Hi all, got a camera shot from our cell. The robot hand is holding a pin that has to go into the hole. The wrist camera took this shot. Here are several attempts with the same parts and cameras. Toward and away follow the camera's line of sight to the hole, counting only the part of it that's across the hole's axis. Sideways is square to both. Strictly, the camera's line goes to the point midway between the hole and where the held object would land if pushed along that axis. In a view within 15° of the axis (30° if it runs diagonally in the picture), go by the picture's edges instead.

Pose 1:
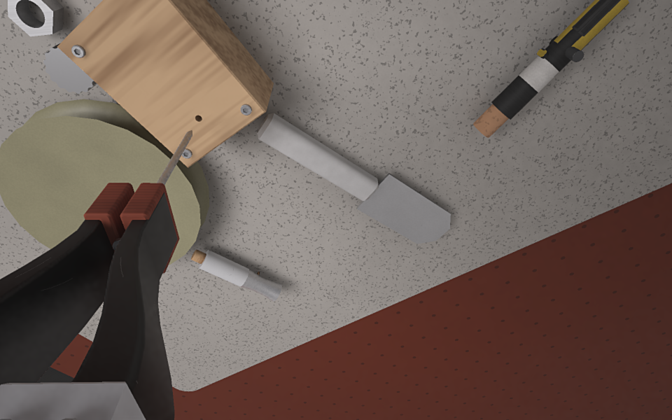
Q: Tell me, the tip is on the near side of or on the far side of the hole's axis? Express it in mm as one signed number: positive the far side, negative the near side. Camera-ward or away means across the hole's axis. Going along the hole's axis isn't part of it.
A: 0.0
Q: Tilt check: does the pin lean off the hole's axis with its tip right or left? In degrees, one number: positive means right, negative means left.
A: 0
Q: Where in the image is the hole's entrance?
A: [198, 118]
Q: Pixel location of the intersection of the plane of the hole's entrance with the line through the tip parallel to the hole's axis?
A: [198, 118]
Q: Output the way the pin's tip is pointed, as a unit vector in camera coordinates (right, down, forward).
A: [-0.03, -0.60, 0.80]

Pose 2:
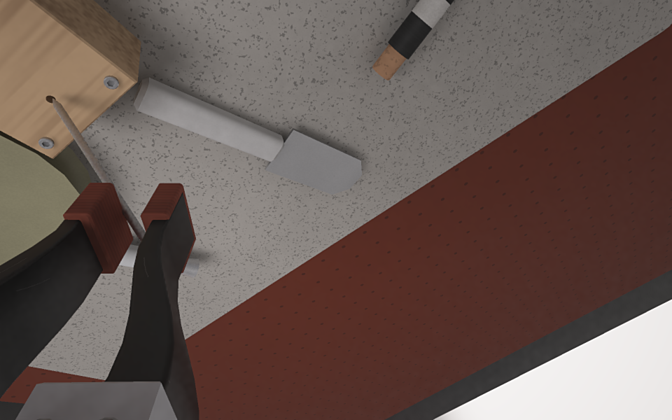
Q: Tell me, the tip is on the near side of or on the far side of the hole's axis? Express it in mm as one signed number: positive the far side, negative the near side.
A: -2.0
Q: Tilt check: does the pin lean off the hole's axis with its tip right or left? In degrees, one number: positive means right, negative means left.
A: -28
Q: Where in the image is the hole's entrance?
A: [50, 99]
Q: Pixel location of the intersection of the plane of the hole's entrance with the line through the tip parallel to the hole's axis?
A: [54, 95]
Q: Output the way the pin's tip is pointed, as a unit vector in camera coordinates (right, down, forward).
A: [-0.63, -0.71, 0.32]

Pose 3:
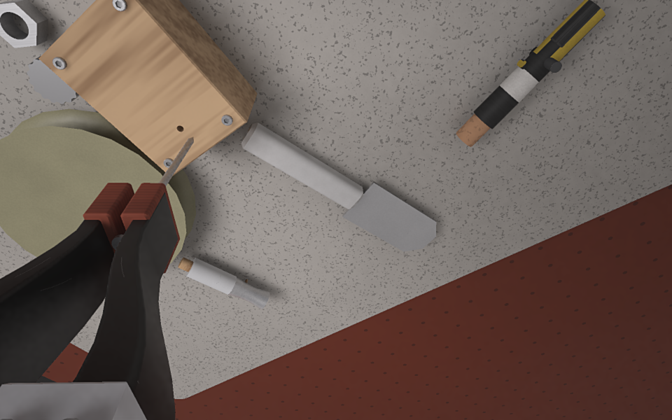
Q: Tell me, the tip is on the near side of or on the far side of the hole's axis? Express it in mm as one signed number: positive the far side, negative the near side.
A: -5.6
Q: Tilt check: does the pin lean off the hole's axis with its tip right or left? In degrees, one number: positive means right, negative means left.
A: 2
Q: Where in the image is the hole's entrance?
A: [180, 128]
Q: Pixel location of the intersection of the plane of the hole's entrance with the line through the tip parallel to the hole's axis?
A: [199, 126]
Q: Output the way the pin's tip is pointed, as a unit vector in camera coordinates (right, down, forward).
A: [-0.03, -0.56, 0.83]

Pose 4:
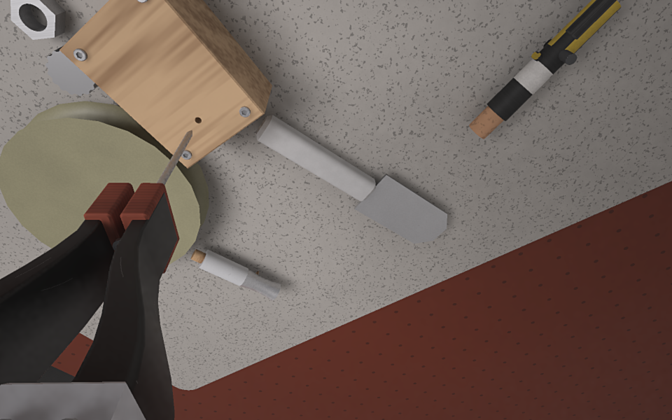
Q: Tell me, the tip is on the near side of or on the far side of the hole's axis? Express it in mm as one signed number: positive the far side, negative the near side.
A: -2.1
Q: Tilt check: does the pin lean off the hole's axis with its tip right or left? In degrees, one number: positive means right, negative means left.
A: 0
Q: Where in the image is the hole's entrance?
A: [198, 120]
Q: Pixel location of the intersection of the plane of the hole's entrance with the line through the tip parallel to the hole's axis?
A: [199, 116]
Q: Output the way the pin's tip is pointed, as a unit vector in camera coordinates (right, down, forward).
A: [-0.03, -0.60, 0.80]

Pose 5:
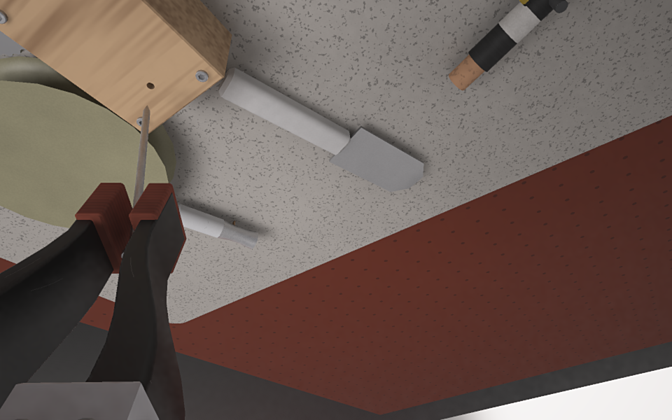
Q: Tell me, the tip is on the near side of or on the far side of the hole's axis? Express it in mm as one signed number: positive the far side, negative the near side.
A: 2.0
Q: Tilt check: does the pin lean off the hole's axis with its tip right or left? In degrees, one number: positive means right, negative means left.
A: -8
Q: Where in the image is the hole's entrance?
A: [150, 86]
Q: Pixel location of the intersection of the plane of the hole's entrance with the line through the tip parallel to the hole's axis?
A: [152, 91]
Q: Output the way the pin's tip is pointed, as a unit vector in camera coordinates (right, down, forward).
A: [-0.24, -0.74, 0.63]

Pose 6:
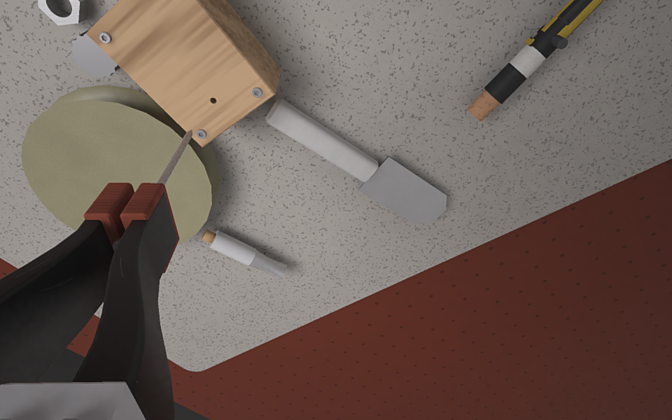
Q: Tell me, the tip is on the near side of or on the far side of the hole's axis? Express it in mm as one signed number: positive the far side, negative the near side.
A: 1.3
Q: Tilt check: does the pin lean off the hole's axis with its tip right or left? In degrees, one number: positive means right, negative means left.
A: 0
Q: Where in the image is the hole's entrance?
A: [213, 100]
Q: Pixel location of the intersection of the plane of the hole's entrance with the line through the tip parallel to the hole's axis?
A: [208, 101]
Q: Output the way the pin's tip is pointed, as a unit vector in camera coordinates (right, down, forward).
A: [-0.03, -0.60, 0.80]

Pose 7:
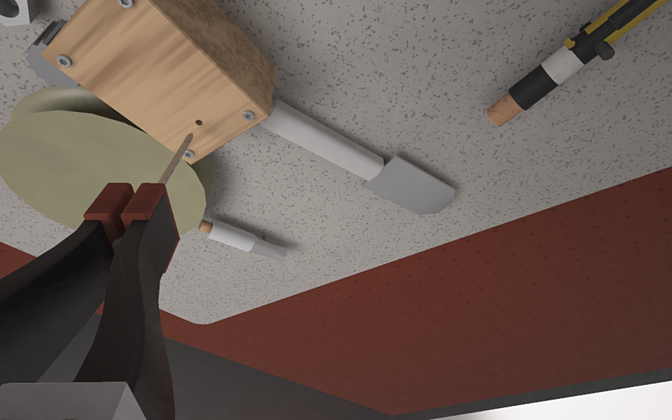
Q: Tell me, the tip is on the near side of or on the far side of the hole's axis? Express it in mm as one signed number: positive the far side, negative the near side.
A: 3.0
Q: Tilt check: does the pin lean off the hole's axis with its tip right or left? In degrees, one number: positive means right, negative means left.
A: 6
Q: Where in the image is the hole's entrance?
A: [199, 122]
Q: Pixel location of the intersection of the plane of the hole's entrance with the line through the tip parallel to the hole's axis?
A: [194, 127]
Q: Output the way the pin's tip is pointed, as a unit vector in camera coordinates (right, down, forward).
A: [-0.03, -0.59, 0.81]

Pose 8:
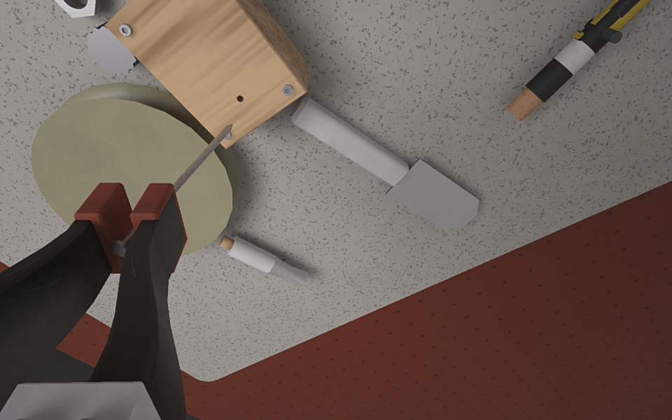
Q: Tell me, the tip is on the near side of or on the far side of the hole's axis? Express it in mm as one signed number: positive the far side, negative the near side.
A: 2.3
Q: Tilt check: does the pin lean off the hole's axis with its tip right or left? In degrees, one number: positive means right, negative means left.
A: 12
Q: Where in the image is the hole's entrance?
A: [240, 98]
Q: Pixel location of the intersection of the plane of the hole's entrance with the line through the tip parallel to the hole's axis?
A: [240, 104]
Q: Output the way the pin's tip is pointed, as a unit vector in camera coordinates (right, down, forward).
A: [0.25, -0.64, 0.73]
